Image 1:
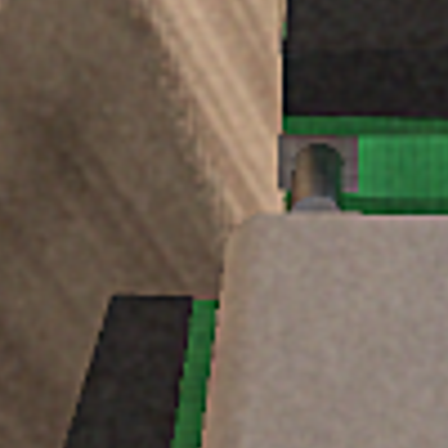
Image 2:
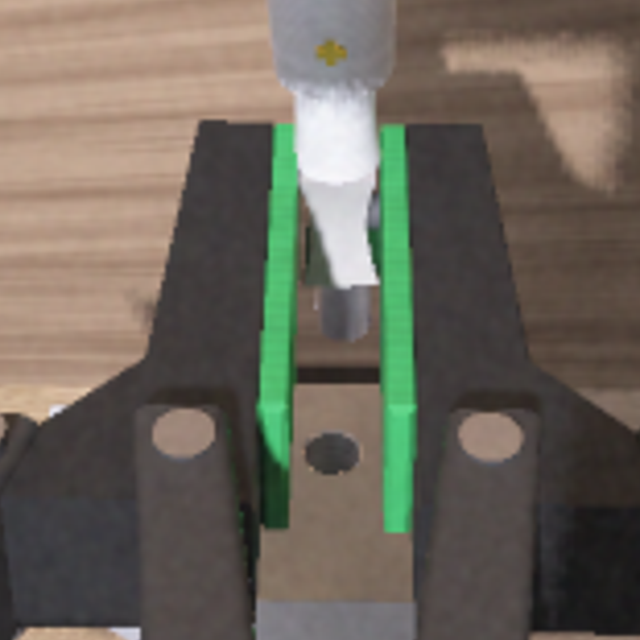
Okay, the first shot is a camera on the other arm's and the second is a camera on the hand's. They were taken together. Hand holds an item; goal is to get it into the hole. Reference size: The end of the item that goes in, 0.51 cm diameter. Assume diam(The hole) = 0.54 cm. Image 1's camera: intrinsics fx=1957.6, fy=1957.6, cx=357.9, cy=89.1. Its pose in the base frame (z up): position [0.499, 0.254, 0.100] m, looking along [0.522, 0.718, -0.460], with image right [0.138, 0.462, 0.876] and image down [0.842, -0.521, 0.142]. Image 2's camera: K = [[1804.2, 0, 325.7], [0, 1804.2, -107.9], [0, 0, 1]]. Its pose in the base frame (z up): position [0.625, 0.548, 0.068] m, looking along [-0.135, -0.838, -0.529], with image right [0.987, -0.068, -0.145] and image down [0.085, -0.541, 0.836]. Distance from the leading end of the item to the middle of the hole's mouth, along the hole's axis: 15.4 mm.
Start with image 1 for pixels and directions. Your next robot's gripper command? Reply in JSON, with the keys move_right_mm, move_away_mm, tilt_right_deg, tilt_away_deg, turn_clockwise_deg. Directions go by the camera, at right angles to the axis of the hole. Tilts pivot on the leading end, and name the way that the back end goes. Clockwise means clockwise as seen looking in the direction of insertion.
{"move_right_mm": 1.9, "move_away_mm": -1.1, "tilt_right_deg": 0, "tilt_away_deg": 2, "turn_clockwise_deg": 0}
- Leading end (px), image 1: (315, 216)
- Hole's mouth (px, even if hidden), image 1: (330, 308)
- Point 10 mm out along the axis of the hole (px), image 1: (334, 241)
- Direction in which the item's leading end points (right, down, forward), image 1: [-0.02, 0.56, -0.83]
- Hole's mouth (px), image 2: (332, 451)
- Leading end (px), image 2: (344, 323)
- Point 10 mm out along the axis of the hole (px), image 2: (332, 379)
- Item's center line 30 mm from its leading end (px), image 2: (334, 69)
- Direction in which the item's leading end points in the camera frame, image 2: [0.03, 0.86, 0.51]
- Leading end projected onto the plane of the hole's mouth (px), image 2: (342, 436)
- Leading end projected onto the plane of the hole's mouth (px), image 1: (308, 316)
